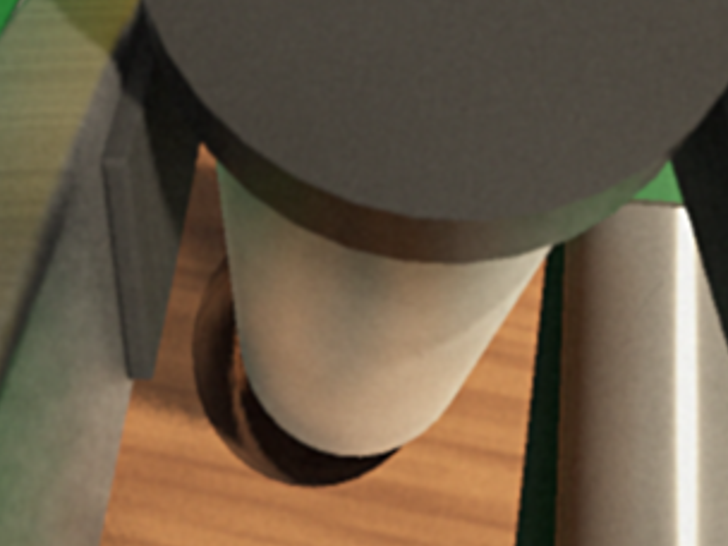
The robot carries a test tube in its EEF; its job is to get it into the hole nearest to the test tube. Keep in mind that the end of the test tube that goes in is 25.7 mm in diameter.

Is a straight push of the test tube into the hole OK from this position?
No. Tilt the test tube's back end 4° left and 8° down in the image, pivoting on its tip. Shift the test tube 5 mm left and 2 mm down in the image. Then slide it straight in.
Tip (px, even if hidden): (355, 323)
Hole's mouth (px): (316, 343)
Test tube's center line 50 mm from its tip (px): (381, 205)
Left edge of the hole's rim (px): (192, 343)
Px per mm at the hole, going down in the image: 9.7
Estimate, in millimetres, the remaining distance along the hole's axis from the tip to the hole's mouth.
Can't tell exactly when looking along the axis: about 5 to 24 mm. A side view would help.
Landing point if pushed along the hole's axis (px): (357, 326)
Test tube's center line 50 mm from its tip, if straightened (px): (339, 293)
